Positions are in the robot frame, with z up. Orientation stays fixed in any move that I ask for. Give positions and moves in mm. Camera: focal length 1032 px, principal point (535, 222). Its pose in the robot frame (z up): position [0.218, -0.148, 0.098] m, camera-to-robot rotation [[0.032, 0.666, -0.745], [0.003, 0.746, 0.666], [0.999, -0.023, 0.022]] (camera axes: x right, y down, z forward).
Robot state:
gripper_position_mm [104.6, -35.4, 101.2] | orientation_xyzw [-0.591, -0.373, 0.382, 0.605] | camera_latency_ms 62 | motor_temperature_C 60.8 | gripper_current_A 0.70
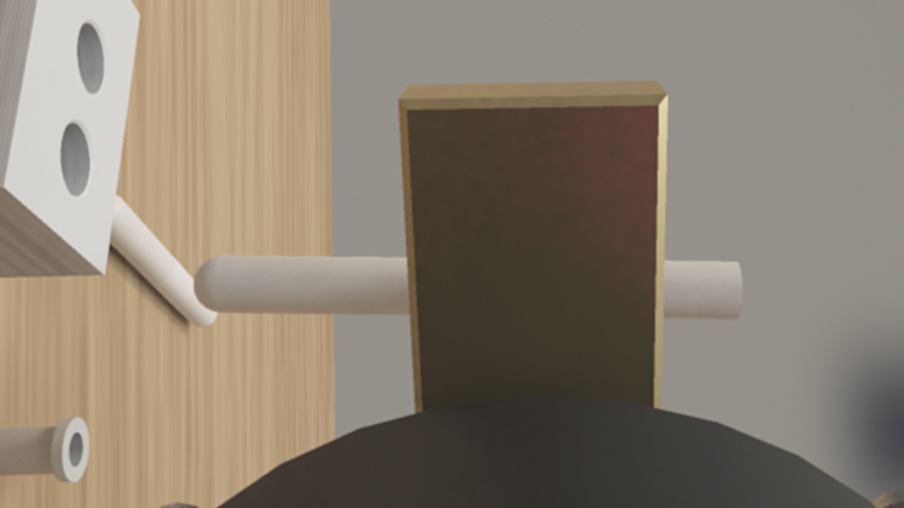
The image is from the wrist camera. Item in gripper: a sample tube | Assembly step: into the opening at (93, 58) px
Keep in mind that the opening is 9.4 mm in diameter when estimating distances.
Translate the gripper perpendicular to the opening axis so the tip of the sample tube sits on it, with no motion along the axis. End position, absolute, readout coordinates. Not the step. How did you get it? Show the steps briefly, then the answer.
Now at [104.6, -35.4, 101.2]
Move by [-5.5, -36.6, 0.0]
x: 104.6 - 5.5 = 99.1
y: -35.4 - 36.6 = -72.0
z: 101.2 + 0.0 = 101.2
Answer: [99.1, -72.0, 101.2]
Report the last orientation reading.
[-0.591, -0.373, 0.382, 0.605]
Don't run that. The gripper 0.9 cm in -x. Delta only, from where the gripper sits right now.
[-9.0, 0.0, 0.0]
